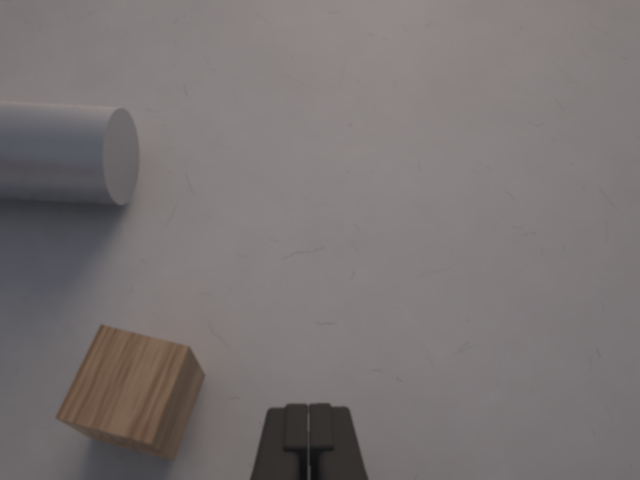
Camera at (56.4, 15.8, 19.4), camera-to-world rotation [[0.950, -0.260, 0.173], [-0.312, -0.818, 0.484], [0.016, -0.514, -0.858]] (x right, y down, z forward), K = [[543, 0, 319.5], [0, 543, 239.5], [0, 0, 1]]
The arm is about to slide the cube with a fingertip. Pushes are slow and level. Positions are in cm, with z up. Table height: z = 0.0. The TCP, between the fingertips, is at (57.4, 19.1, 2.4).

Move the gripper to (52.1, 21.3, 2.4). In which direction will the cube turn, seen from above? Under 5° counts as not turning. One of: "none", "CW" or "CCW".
CW
